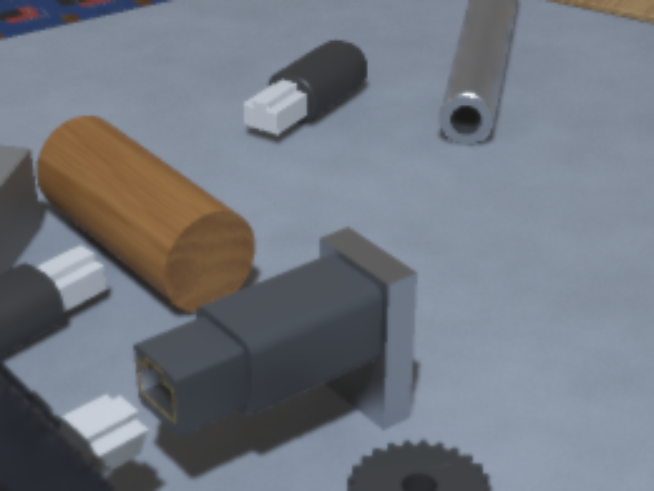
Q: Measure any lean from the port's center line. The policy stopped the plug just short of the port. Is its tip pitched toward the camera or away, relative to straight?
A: Its tip is pitched away from the camera.
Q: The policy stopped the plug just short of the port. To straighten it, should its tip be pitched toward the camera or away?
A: Its tip should be pitched toward the camera.
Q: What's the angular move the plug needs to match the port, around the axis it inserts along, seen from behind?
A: 14.0 degrees counterclockwise
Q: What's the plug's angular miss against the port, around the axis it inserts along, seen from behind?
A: 14.0 degrees clockwise
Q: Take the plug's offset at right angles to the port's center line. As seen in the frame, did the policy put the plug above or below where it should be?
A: Below
